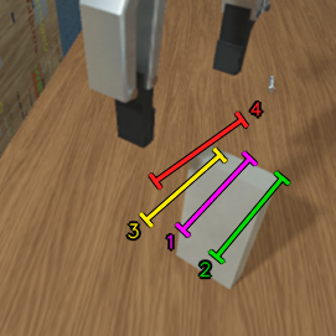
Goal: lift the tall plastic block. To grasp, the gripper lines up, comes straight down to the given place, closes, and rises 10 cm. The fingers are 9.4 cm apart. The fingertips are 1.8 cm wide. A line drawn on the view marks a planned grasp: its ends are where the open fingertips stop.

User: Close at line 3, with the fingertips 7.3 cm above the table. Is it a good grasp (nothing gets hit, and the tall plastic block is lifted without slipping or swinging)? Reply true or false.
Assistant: true
